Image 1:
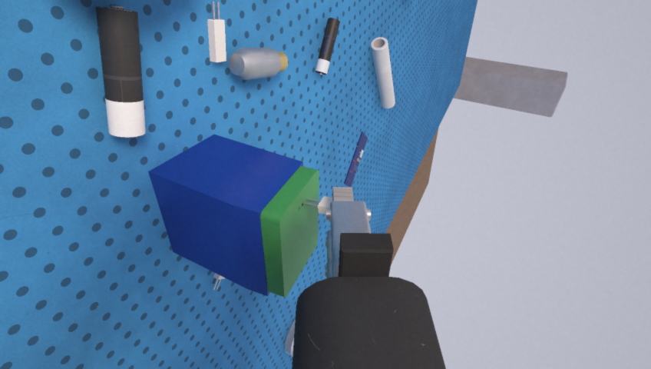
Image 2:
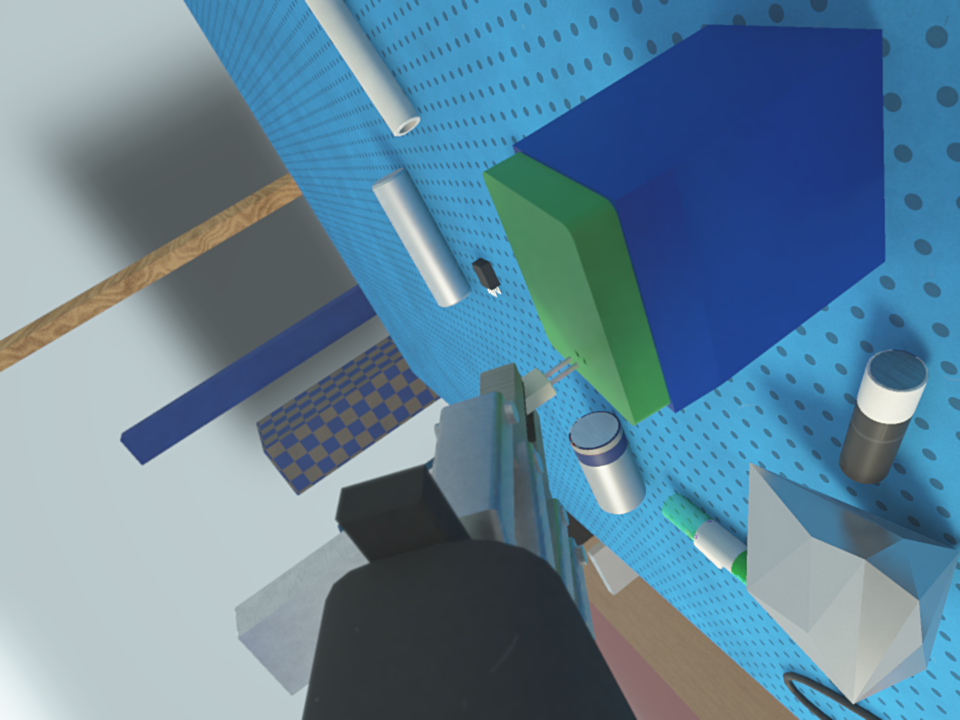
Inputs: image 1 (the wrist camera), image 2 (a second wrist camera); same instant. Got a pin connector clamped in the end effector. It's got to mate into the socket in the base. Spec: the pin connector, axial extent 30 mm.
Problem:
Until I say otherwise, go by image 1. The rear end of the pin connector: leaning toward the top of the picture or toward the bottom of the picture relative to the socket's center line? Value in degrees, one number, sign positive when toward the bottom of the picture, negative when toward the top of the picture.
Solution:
-4

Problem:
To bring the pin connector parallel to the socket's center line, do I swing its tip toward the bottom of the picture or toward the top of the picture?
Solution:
Up

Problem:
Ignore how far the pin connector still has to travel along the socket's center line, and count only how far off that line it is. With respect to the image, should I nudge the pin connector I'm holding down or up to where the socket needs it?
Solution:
down

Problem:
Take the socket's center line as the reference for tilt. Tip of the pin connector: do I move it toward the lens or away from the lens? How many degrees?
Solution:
Toward the lens, 3°

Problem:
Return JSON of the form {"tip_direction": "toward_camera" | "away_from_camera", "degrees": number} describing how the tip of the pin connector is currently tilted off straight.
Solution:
{"tip_direction": "away_from_camera", "degrees": 3}

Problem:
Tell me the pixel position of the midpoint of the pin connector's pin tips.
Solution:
[304, 201]

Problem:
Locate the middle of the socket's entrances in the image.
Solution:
[300, 206]

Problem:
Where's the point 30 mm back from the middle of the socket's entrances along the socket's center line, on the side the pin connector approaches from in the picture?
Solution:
[358, 222]

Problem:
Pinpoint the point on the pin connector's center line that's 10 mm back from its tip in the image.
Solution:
[323, 204]

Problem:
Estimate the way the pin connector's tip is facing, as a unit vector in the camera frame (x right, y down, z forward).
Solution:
[-0.93, -0.15, 0.34]

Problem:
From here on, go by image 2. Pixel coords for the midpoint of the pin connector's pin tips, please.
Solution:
[574, 361]

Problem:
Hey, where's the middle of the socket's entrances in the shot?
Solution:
[580, 357]

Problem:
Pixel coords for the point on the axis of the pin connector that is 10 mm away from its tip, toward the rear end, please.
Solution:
[542, 383]

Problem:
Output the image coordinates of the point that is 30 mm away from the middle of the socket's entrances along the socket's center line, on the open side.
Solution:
[477, 418]

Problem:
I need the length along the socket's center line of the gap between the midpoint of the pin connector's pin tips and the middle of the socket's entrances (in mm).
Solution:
1.1 mm

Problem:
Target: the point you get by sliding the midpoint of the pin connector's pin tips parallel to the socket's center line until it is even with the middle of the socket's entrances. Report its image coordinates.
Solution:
[578, 358]

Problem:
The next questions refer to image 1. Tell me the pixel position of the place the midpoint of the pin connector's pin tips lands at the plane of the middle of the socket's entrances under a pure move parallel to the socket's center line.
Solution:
[302, 200]
